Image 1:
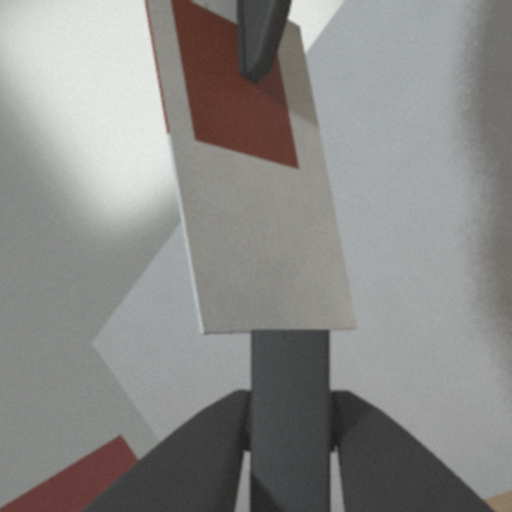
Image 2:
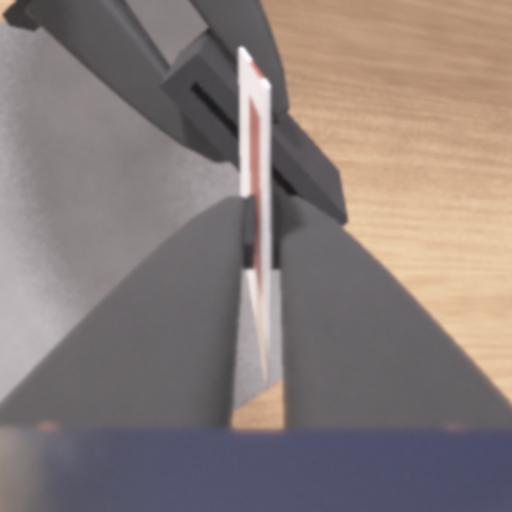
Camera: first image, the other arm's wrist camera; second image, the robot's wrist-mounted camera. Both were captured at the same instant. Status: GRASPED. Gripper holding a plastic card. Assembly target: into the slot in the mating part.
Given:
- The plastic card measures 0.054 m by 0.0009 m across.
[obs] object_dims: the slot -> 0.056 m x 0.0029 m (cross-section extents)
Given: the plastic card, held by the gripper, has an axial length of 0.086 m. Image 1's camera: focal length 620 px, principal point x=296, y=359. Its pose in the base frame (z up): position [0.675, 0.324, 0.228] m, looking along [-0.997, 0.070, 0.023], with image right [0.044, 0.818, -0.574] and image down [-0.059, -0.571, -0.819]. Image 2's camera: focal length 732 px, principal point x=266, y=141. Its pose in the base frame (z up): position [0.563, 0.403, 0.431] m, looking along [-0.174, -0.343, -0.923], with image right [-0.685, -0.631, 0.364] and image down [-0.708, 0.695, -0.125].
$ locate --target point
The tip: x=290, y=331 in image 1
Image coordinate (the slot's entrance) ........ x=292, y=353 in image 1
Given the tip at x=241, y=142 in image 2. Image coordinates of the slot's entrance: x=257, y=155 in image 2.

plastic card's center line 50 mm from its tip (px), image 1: x=253, y=126
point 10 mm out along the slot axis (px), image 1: x=292, y=313
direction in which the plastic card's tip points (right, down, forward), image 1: [0.18, 0.98, -0.08]
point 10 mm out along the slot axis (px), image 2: x=256, y=169
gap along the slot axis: 4.2 mm
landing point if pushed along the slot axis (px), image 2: x=242, y=137
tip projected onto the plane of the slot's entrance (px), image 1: x=290, y=349

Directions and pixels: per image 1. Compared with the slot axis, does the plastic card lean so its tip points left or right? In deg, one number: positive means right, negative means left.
10.4

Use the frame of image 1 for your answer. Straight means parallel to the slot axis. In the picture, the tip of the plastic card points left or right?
right

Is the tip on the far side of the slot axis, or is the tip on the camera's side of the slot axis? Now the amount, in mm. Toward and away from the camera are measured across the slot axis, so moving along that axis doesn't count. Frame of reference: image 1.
camera's side, 7.0 mm

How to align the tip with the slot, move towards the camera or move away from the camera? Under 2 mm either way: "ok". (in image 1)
away

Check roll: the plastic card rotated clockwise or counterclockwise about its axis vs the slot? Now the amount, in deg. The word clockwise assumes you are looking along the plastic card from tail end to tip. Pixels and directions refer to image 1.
clockwise, 40.7 degrees

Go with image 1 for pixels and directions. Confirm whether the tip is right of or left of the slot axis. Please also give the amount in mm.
left, 0.5 mm

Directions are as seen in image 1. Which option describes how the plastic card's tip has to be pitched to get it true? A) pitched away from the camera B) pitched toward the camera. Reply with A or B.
B

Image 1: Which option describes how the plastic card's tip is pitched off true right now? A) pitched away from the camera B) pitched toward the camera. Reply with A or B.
A

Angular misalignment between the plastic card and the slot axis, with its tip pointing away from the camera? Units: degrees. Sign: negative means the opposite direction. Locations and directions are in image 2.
9.4
